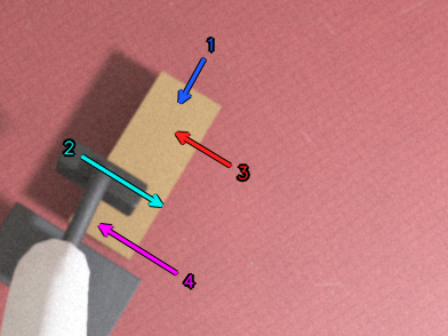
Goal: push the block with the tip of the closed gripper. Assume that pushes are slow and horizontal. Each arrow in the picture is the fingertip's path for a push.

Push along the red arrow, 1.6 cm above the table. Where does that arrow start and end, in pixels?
From (229, 165) to (177, 134)

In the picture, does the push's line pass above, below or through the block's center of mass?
Above it

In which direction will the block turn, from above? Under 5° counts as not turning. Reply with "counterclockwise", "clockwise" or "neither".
counterclockwise
